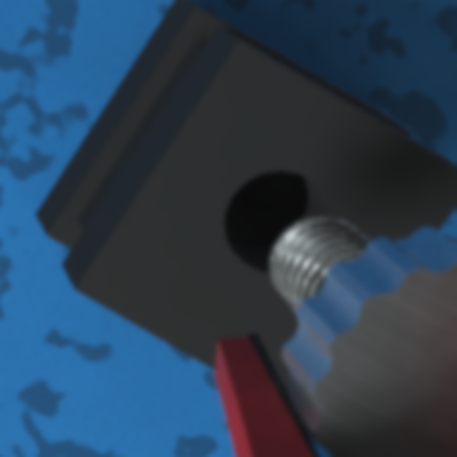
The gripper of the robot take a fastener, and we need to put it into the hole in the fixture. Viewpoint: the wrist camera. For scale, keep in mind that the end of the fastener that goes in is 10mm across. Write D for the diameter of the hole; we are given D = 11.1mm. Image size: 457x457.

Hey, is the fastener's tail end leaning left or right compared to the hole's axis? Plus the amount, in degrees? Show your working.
Tip at (318, 262)
20 mm back along its center line: (413, 353)
If it were straight, that would be at (405, 353)
The difference has a component of 8.7 px right
At about 12.14 px/mm, that's 8.7 / 12.14 = 0.7 mm
Its tail end leans asin(0.7 / 20) = 2° that way, so its tip points left
Final answer: Right, 2°
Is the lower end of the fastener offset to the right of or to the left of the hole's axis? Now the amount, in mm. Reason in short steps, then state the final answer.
Tip at (318, 262), hole at (278, 222)
Gap along the axis ≈ 11.0 mm
Pushed straight in, it lands at (280, 222)
Its miss has a component of 2.3 px right
Scale that way ≈ 9.81 px/mm
Offset = 2.3 / 9.81 = 0.2 mm
Final answer: Right, 0.2 mm
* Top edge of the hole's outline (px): (281, 171)
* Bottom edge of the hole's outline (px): (275, 273)
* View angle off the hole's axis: 27°
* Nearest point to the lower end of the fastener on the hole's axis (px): (316, 262)
